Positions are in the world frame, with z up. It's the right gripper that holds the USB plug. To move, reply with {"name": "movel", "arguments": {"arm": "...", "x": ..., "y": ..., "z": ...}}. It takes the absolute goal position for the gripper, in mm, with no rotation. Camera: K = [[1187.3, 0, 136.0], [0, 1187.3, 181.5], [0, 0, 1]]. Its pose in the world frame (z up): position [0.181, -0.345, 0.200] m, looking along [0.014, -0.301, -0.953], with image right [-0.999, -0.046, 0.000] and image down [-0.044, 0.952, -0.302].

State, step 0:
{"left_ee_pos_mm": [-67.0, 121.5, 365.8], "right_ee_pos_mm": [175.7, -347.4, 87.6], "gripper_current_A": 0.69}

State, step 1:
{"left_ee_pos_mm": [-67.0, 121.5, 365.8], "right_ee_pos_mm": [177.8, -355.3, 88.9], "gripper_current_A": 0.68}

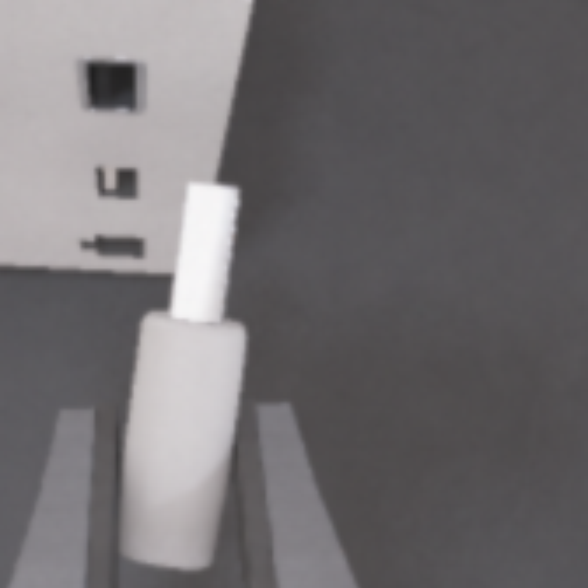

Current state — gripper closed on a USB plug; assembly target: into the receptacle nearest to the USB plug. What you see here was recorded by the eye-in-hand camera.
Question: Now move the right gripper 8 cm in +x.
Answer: {"name": "movel", "arguments": {"arm": "right", "x": 257.8, "y": -355.3, "z": 88.9}}

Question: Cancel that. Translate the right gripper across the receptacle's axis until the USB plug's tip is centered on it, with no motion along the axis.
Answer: {"name": "movel", "arguments": {"arm": "right", "x": 187.7, "y": -355.4, "z": 86.7}}
